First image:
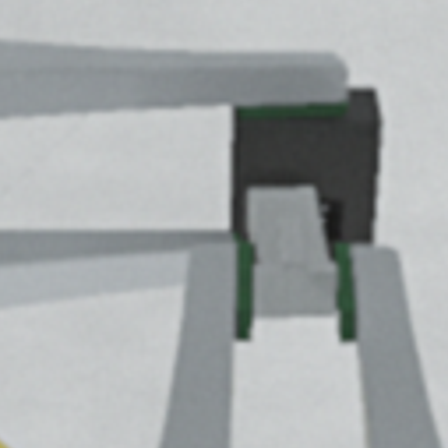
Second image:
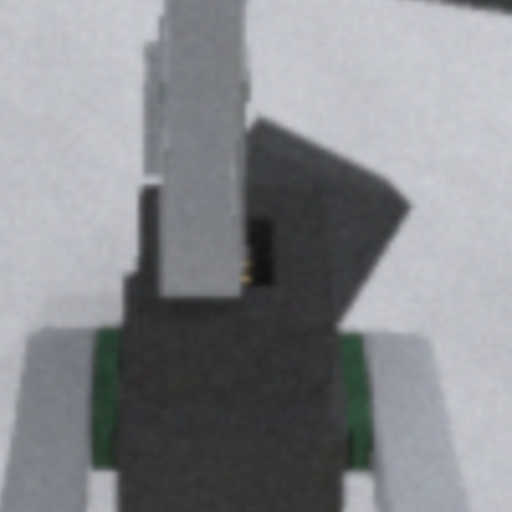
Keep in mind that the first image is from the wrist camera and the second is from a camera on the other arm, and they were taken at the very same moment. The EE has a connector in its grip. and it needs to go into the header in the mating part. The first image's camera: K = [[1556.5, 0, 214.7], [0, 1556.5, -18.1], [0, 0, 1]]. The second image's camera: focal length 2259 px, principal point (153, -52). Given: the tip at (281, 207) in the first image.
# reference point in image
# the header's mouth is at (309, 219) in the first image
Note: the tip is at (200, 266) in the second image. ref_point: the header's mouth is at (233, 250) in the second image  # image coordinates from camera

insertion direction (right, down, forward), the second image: [0.00, 0.87, 0.50]
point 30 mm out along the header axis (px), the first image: (322, 351)
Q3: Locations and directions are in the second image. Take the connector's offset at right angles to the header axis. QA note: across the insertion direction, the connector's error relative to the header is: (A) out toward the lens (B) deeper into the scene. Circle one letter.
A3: A
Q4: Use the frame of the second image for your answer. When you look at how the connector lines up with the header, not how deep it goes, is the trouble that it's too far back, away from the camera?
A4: No
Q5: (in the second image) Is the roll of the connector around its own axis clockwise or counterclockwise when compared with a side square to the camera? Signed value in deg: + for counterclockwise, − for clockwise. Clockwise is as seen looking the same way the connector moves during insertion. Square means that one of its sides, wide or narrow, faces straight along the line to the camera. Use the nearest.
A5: +2
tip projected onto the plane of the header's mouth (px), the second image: (199, 280)
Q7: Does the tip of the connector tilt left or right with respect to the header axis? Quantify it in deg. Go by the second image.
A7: 0°
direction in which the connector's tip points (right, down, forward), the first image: [-0.05, -0.40, 0.91]
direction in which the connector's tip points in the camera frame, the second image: [0.00, 0.89, 0.45]
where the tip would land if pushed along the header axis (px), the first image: (280, 201)
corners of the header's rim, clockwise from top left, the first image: (276, 197), (344, 199), (341, 241), (274, 240)
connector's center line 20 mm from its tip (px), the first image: (294, 290)
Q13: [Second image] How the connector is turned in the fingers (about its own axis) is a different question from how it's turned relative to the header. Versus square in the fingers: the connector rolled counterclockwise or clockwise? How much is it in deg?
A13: 0°
